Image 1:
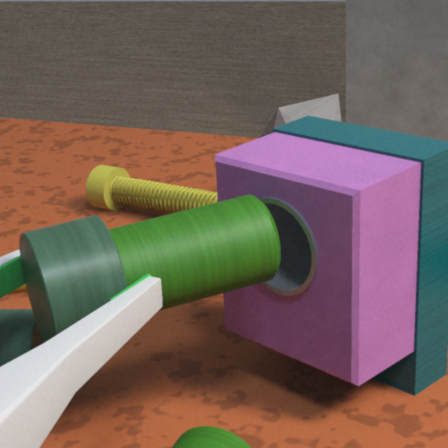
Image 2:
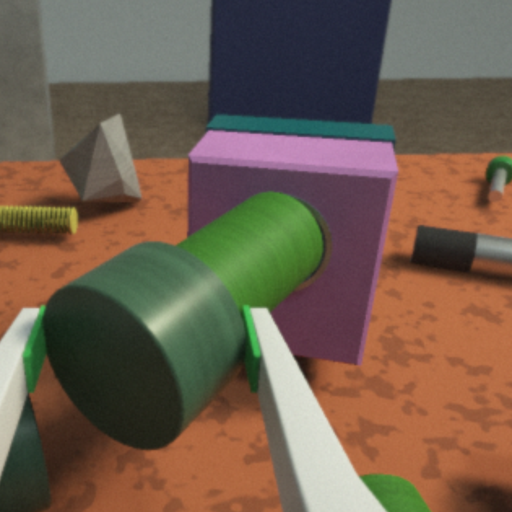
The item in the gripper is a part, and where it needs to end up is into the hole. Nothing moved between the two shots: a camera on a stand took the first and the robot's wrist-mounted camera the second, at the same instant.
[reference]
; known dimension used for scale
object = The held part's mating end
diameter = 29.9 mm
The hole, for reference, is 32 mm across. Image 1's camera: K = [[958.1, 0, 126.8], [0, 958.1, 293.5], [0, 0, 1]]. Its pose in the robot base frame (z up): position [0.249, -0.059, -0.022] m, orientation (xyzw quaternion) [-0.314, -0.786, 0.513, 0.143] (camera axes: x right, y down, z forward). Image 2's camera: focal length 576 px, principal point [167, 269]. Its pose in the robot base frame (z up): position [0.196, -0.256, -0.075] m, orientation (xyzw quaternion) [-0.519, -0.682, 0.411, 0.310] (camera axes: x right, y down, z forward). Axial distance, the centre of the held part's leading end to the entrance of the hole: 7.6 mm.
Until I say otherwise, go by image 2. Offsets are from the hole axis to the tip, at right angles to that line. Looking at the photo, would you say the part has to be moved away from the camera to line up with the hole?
Yes
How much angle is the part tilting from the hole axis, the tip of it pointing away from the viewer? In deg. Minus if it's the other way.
-5.3
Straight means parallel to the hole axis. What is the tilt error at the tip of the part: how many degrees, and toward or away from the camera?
5.3° toward the camera
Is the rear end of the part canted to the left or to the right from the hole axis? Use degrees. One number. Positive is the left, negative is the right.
21.1
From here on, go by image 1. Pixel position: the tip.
[263, 236]
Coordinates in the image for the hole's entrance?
[275, 247]
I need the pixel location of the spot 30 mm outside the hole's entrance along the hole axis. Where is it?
[214, 276]
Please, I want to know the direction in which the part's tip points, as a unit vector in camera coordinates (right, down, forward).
[0.94, -0.25, 0.23]
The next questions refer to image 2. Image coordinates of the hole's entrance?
[275, 245]
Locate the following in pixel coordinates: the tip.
[279, 236]
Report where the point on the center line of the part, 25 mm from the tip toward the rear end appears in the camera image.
[237, 268]
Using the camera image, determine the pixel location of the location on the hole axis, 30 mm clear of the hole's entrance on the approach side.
[264, 290]
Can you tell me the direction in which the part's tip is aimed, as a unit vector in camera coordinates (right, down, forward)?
[0.61, -0.41, 0.69]
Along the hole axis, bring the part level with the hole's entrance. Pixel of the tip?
[282, 226]
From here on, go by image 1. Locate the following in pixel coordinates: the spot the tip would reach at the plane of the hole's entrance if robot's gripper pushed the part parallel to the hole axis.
[278, 229]
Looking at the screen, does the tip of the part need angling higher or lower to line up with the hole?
Higher
